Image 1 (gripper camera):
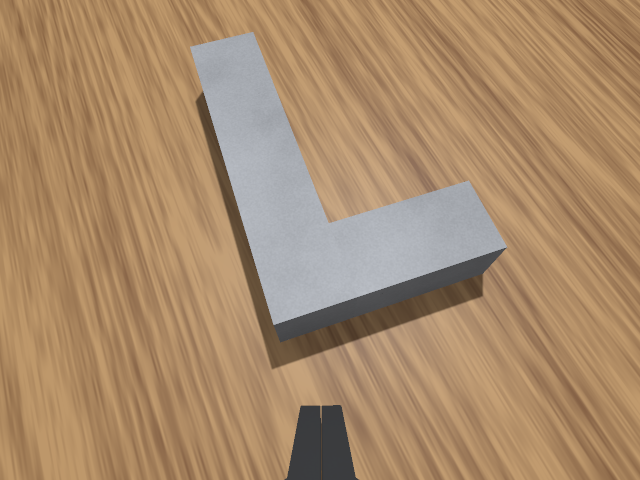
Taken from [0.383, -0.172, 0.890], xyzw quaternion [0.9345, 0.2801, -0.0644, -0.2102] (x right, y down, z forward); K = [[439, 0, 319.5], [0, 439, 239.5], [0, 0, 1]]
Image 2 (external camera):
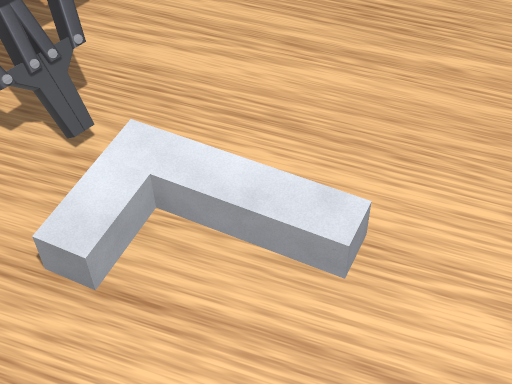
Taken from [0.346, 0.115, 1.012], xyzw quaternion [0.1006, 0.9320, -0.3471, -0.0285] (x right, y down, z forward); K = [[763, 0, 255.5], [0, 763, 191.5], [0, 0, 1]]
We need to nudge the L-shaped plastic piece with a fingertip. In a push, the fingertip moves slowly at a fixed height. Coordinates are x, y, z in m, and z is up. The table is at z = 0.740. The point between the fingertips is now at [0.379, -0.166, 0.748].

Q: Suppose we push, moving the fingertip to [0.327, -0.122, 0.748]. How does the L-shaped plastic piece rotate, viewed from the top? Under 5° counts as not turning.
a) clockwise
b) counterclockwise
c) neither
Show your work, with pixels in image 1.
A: The push goes from [321, 422] to [268, 226].
In image 1, it goes mostly up.
The center of mass is at [305, 193]. Projected to the push's height, it's at [306, 199].
The push's line passes left of the center of mass.
Pushing up, left of the center of mass, turns it clockwise.
Answer: a
